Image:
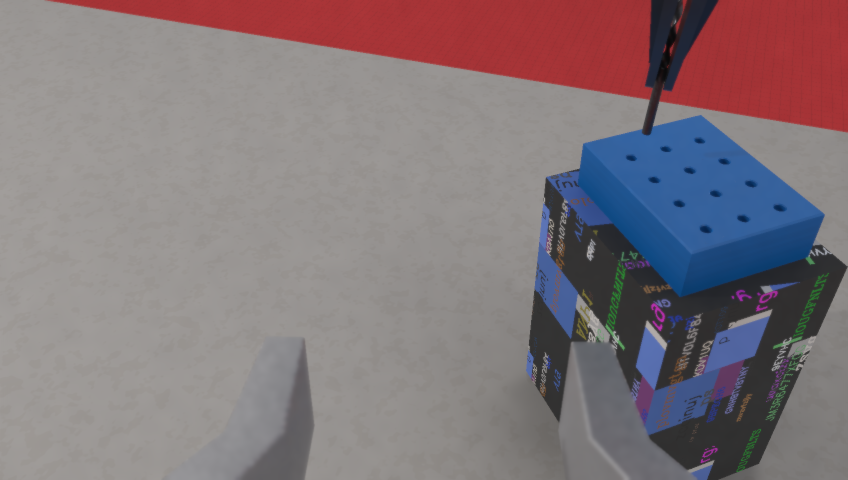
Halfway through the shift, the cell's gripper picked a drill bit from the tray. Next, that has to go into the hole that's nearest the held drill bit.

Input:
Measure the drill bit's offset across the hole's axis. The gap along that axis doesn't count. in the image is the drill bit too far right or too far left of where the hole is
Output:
too far right
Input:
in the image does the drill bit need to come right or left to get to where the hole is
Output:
left
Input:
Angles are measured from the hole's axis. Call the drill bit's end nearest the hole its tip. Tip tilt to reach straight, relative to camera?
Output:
7° away from the camera.
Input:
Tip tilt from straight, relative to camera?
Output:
7° toward the camera.
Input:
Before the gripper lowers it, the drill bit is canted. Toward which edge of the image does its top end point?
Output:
Right
